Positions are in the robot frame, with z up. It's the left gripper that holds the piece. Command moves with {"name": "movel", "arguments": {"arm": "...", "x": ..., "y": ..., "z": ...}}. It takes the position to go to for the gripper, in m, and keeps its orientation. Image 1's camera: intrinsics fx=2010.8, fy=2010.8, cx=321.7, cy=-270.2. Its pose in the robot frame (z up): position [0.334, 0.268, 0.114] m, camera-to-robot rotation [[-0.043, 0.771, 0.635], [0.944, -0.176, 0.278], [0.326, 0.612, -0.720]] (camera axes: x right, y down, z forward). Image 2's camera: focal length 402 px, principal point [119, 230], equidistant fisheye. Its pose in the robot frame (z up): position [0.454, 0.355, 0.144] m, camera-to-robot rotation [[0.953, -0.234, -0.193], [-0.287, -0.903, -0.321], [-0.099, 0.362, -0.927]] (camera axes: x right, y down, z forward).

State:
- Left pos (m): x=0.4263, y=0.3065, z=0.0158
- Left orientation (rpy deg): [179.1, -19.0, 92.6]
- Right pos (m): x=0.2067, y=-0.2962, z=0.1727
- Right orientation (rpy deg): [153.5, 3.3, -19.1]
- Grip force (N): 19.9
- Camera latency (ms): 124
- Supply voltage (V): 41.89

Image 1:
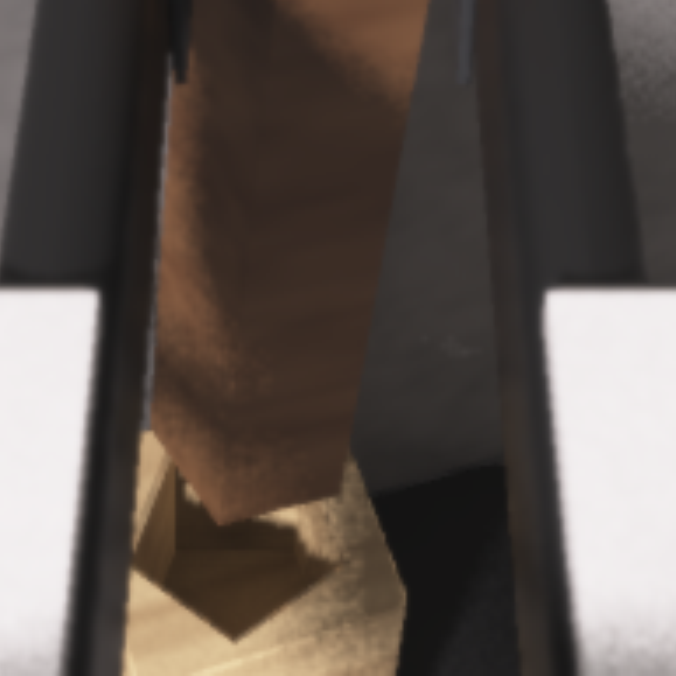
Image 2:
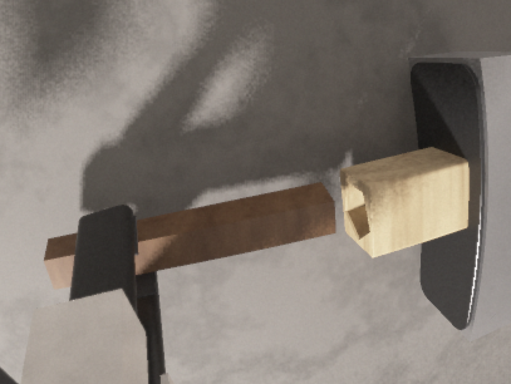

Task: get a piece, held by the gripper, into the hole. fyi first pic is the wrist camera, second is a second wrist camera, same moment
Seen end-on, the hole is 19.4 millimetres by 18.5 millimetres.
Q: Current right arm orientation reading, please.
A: [153.5, 3.3, -19.1]
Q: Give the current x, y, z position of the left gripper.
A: x=0.4263, y=0.3065, z=0.0158
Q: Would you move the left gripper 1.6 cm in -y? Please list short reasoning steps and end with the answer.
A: Now at x=0.4263, y=0.3065, z=0.0158
Move by x=0.0000, y=-0.0160, z=0.0000
x: 0.4263 + 0.0000 = 0.4263
y: 0.3065 - 0.0160 = 0.2905
z: 0.0158 + 0.0000 = 0.0158
Answer: {"name": "movel", "arguments": {"arm": "left", "x": 0.4263, "y": 0.2905, "z": 0.0158}}
